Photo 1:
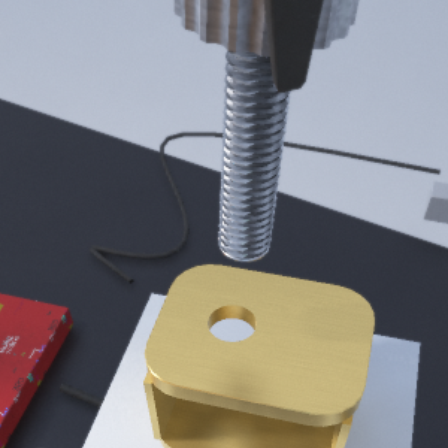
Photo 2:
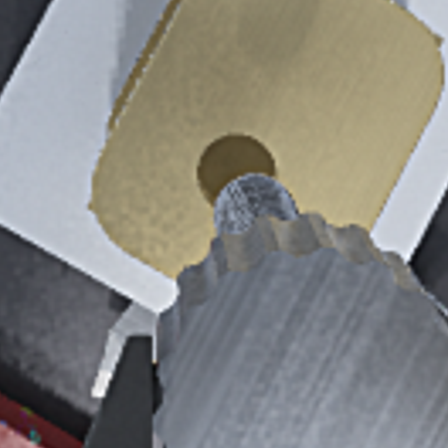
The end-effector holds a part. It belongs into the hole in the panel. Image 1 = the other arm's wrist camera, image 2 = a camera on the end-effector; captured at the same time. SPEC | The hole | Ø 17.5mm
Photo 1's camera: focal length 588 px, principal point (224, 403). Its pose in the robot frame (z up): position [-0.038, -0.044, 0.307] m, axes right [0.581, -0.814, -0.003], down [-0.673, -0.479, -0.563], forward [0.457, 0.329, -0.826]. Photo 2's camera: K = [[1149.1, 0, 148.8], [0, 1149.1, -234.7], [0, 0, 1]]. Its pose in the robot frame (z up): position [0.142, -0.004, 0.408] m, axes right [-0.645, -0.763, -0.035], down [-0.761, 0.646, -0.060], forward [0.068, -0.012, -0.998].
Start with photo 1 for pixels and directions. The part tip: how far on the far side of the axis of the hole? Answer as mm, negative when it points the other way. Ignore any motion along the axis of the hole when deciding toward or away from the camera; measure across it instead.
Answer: -1.1

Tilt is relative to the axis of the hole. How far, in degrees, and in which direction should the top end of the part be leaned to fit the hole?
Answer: 2° to the left

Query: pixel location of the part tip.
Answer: (244, 245)

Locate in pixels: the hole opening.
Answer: (232, 323)

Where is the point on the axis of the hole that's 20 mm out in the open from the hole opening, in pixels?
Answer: (232, 281)

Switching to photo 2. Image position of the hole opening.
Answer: (236, 174)

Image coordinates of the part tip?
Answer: (255, 215)

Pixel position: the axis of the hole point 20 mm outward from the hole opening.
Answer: (240, 203)

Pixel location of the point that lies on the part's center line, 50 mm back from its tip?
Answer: (285, 317)

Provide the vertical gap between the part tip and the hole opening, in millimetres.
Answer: 36.3 mm

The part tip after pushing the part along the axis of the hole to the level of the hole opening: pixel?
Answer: (245, 160)

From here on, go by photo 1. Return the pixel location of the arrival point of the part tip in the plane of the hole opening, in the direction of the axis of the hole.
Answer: (241, 325)
